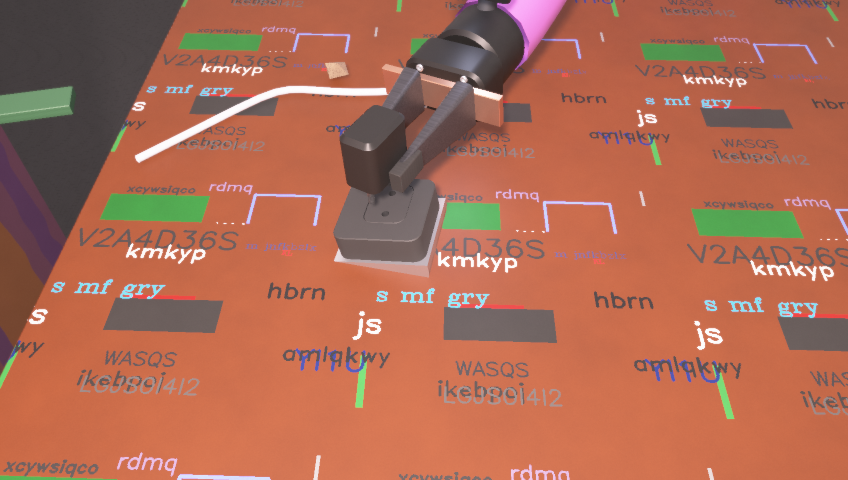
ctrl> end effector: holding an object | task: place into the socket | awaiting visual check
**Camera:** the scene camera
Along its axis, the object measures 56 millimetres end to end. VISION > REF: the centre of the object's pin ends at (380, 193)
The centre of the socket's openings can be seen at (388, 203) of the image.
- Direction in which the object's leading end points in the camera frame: [0.04, 0.68, 0.73]
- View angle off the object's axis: 47.0°
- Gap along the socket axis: 8.6 mm
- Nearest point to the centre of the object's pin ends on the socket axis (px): (386, 193)
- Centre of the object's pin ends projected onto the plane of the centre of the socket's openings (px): (383, 203)
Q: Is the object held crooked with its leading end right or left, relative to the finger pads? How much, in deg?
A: Left, 2.1°
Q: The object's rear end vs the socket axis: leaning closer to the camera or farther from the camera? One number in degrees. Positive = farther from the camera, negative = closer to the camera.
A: -2.2
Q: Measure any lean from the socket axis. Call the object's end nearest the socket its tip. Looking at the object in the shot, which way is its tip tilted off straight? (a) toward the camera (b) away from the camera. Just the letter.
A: b
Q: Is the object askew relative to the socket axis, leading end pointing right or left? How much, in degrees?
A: Left, 7.2°
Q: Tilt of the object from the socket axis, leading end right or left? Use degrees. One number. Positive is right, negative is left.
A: -7.2
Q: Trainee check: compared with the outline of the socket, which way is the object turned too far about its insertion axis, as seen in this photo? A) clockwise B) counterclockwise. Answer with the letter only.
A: A
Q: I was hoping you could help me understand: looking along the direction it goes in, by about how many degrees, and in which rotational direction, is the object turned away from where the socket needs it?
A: 18.8° clockwise
